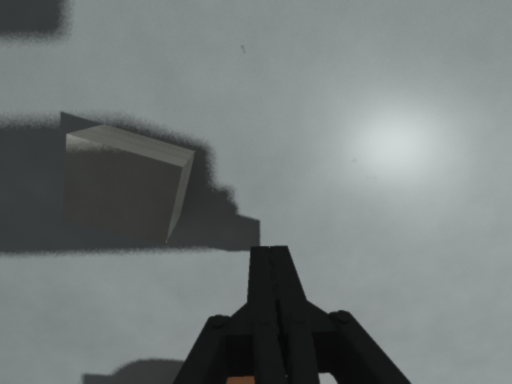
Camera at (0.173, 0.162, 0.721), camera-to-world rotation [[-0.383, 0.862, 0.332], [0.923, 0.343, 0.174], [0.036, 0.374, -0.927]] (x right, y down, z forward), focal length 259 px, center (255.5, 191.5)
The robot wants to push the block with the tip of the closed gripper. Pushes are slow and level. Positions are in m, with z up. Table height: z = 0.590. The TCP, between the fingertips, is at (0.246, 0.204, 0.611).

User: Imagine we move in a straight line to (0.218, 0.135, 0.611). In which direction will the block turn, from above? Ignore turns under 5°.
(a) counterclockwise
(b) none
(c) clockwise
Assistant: a

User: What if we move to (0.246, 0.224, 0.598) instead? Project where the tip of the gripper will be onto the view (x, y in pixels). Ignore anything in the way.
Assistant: (298, 258)

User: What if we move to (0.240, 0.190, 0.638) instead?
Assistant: (248, 283)

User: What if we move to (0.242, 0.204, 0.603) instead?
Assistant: (271, 247)

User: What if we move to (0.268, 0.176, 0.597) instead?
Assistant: (208, 262)
